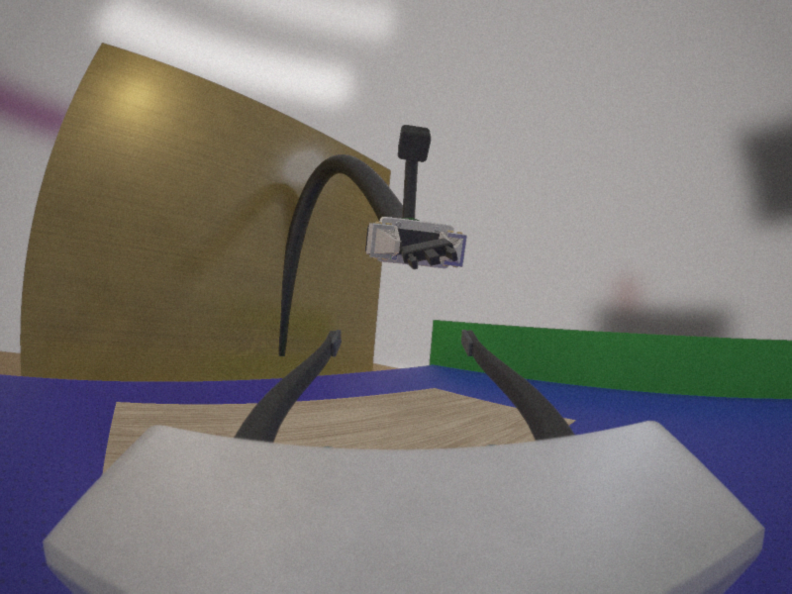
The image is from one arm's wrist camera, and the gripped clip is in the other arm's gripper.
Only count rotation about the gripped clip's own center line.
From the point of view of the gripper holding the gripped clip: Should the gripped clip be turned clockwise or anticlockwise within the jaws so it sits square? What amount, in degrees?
19° anticlockwise
